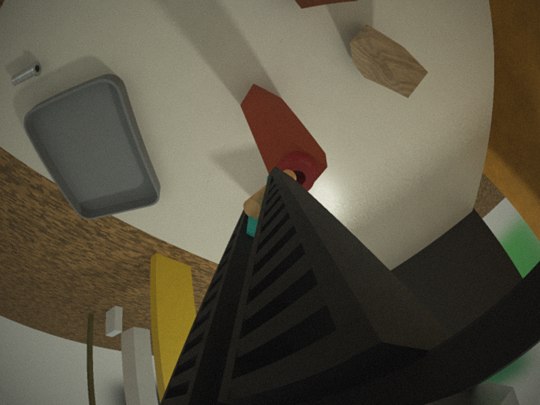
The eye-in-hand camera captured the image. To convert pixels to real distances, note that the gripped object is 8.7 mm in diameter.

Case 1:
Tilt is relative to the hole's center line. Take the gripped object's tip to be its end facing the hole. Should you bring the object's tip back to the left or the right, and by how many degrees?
The left, 18°

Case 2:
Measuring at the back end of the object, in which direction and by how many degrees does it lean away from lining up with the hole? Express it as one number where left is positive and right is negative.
+18°

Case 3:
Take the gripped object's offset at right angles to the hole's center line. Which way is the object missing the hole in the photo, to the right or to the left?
It's missing it to the left.

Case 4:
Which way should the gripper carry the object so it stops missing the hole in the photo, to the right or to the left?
It should carry it to the right.

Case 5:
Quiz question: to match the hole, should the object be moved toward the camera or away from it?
Away from it

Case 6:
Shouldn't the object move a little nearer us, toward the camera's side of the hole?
No
